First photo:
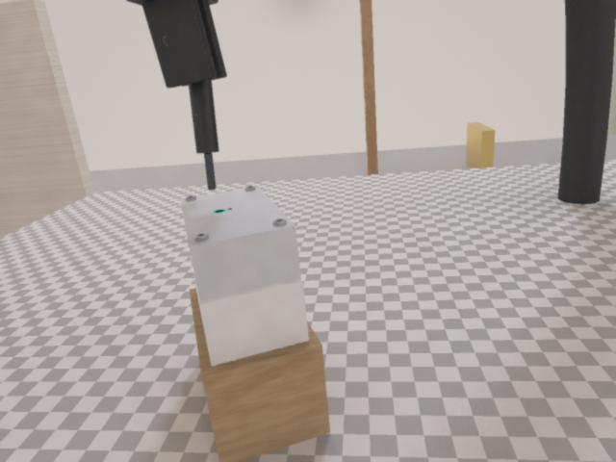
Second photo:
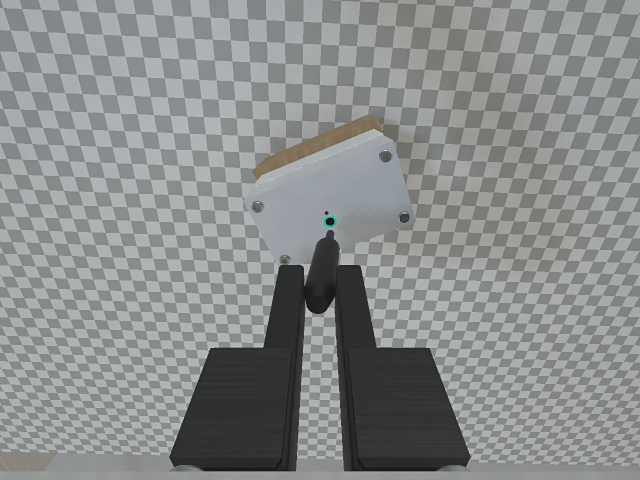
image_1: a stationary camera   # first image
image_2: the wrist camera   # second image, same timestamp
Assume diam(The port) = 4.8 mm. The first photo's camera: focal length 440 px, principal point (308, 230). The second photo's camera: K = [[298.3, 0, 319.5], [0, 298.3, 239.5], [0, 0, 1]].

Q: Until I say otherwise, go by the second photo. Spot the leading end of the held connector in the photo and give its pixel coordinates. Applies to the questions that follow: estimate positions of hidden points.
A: (330, 233)
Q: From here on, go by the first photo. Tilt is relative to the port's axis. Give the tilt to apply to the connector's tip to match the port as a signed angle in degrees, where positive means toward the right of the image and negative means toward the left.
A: +3°
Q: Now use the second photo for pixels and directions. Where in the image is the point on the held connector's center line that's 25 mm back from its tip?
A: (326, 255)
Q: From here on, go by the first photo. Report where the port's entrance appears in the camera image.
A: (219, 211)
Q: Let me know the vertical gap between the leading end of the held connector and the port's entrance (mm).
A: 11
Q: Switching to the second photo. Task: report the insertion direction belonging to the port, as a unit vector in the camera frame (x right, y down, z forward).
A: [0.00, -0.42, 0.91]
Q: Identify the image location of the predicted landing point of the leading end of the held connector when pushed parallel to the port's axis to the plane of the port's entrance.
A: (329, 224)
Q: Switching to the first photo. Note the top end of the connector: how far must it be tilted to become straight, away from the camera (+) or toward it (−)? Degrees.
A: -5°
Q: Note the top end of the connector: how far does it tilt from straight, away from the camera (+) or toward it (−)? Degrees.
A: 5°
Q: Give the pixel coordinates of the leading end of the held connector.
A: (212, 189)
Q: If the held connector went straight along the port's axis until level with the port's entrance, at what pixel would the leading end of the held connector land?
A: (215, 211)
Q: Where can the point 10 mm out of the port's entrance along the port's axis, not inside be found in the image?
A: (216, 191)
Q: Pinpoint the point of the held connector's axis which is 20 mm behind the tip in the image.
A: (207, 148)
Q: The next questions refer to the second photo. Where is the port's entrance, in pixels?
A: (330, 221)
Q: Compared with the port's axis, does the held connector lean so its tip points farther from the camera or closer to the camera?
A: Farther
